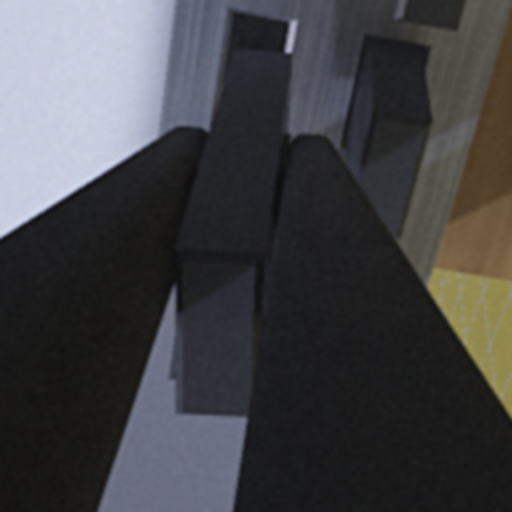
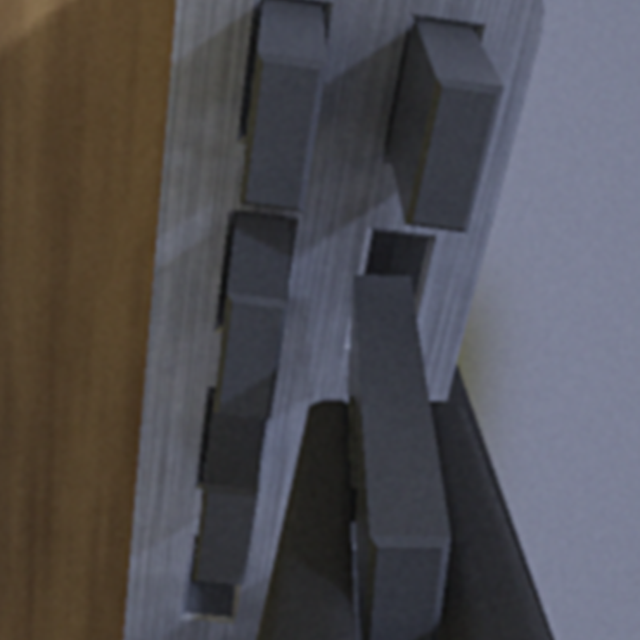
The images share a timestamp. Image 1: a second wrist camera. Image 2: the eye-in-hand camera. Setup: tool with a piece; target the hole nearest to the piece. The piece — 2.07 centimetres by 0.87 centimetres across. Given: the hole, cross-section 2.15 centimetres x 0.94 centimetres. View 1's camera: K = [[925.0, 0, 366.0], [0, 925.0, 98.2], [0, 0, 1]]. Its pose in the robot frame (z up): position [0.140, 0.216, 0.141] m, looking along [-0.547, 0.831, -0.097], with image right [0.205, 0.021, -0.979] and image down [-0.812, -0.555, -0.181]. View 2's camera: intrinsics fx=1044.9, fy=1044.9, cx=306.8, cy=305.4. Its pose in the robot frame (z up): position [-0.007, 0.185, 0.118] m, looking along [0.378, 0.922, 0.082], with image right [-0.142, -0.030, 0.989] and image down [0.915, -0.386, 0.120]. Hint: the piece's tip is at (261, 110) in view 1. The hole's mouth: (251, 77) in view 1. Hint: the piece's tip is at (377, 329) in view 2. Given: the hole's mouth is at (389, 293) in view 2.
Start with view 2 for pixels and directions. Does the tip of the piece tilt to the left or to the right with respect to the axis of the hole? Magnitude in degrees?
right, 1°
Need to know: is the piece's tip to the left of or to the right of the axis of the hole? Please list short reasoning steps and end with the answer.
Tip at (377, 329), hole at (389, 293)
Gap along the axis ≈ 11.6 mm
Pushed straight in, it lands at (372, 292)
Its miss has a component of 16.2 px to the left
Scale that way ≈ 6.01 px/mm
Offset = 16.2 / 6.01 = 2.7 mm
So: left
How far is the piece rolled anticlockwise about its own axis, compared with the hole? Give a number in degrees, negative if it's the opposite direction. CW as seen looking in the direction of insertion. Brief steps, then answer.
Across its tip, its midline runs from (355, 328) to (399, 329)
Matched to the hole, that would run from (355, 326) to (399, 331)
So it's rolled about 7° anticlockwise
So: 7
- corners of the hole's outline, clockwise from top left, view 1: (232, 13), (290, 24), (269, 137), (215, 128)
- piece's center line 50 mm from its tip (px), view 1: (224, 306)
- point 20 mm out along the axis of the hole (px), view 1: (237, 134)
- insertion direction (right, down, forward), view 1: [-0.01, -0.44, 0.90]
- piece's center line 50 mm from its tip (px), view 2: (400, 568)
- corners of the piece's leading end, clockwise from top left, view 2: (358, 277), (403, 278), (395, 378), (352, 377)
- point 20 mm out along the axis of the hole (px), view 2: (399, 359)
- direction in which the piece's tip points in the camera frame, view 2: [0.00, -0.54, 0.84]
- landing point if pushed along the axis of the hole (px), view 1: (268, 79)
